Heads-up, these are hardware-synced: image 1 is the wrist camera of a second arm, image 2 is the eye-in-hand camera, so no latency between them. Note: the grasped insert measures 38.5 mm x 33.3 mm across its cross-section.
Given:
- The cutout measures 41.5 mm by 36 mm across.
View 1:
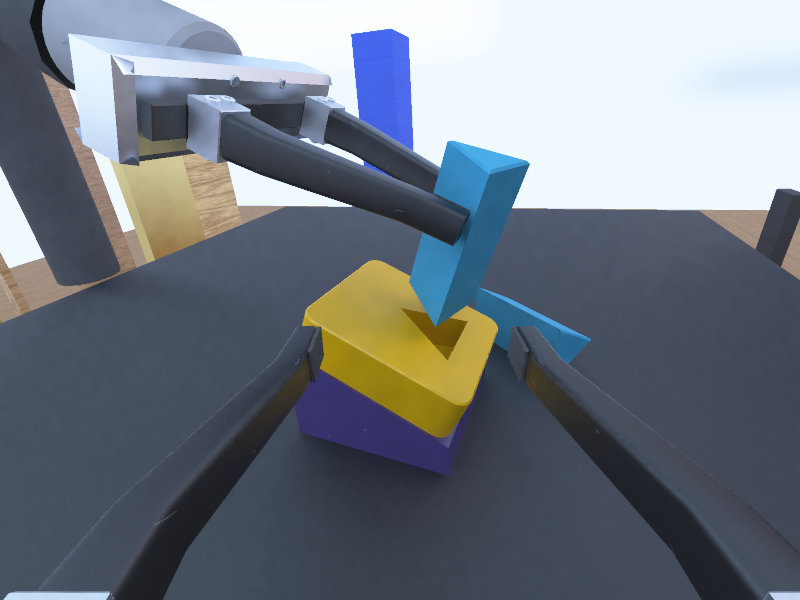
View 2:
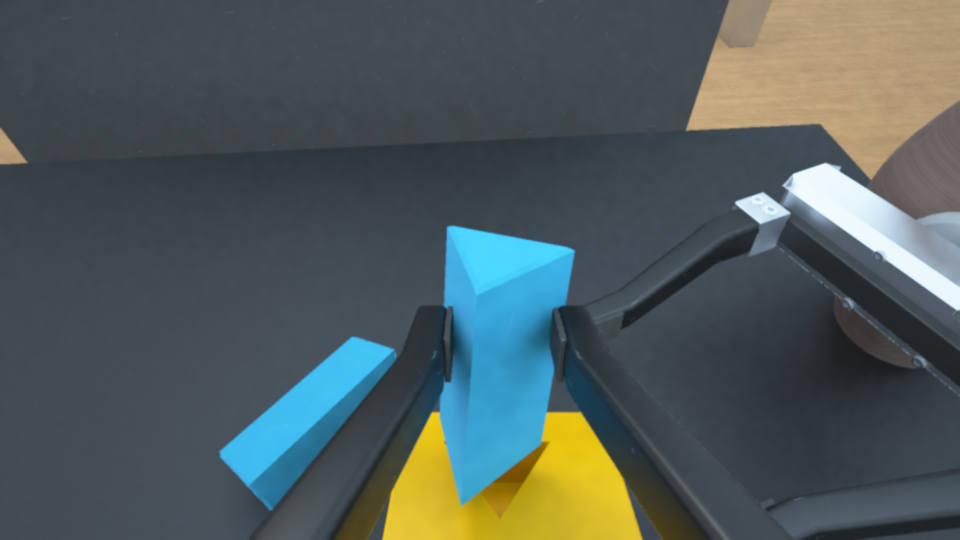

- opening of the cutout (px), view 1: (438, 328)
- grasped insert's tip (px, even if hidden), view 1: (439, 303)
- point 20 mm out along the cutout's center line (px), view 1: (453, 300)
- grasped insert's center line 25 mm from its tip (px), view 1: (452, 265)
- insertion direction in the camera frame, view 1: [-0.31, 0.78, 0.55]
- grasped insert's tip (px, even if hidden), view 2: (480, 455)
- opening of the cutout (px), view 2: (497, 464)
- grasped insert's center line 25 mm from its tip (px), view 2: (485, 402)
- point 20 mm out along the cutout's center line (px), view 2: (498, 421)
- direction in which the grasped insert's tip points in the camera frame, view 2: [-0.07, 0.87, 0.49]
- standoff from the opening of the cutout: 10.2 mm
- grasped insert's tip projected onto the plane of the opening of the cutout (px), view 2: (480, 477)
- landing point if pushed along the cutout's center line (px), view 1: (432, 317)

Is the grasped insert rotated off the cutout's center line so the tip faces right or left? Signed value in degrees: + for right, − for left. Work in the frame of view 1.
5

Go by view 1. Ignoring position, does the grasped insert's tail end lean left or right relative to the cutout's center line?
left

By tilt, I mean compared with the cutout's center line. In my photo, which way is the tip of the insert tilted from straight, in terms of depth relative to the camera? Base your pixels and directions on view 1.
Away from the camera

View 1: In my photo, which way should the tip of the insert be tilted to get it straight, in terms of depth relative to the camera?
Toward the camera

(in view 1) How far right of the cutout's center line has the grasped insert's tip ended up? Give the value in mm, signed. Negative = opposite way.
-5.8

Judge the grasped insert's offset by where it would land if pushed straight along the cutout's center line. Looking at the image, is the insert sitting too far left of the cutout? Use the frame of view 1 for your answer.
Yes

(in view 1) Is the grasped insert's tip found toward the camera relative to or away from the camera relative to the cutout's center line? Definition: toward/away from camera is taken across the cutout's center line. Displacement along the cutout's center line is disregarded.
away

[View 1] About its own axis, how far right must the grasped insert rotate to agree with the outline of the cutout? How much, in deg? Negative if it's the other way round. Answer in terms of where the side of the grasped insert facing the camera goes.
16

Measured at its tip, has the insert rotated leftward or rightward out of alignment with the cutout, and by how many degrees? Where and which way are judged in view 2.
Leftward, 4°

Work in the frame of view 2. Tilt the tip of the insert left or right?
Right
